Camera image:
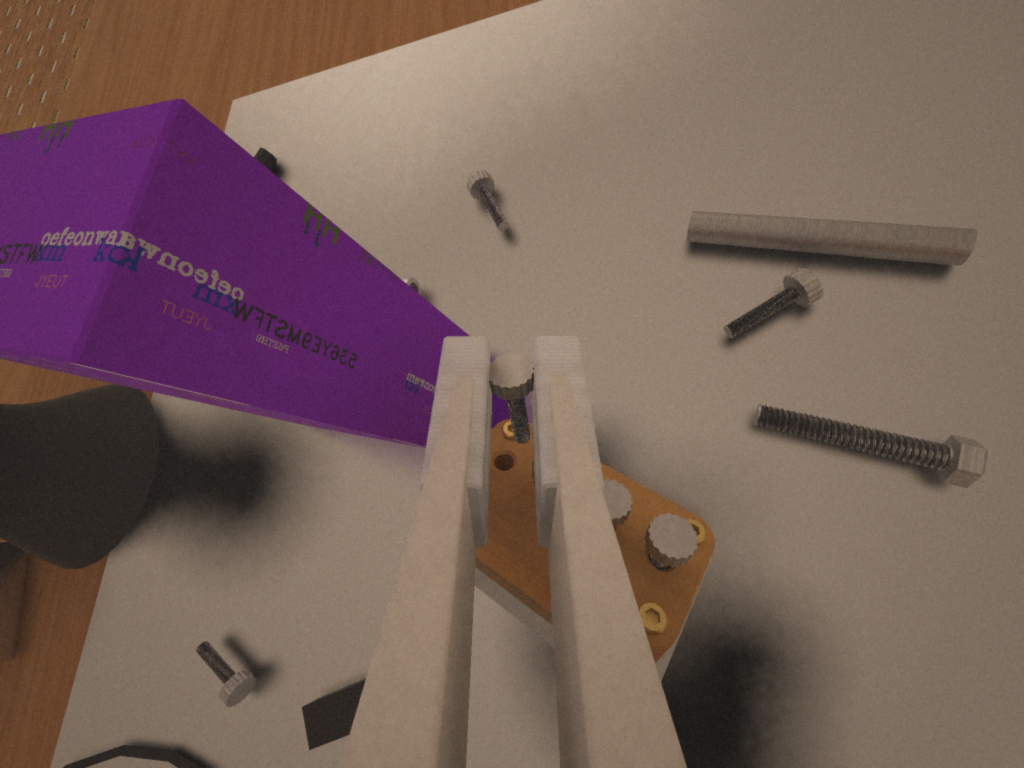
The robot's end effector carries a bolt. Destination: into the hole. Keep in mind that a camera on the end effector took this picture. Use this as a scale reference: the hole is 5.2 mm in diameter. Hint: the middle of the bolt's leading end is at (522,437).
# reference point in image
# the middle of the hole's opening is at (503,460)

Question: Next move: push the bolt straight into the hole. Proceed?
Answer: No. Tilt the bolt's rear end 6.7° to the right and 2.5° further from the camera, pivoting on its tip. Move the bolt 4.5 mm to the left. Then guide it straight in.
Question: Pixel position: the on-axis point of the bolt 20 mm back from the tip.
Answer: (512,380)
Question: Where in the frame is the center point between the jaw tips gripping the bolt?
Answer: (511,372)
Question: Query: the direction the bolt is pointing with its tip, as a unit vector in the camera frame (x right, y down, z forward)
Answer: [0.12, 0.67, 0.74]
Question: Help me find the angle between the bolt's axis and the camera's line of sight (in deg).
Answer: 35.6°
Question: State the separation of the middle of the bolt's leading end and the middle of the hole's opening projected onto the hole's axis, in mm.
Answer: 9.8 mm
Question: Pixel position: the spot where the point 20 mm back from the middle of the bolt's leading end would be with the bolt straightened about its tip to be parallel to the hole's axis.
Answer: (523,377)
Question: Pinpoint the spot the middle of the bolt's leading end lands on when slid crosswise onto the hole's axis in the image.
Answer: (503,436)
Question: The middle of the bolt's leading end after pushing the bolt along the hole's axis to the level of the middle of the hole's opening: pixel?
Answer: (521,461)
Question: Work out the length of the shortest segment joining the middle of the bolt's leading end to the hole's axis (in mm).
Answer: 4.6 mm
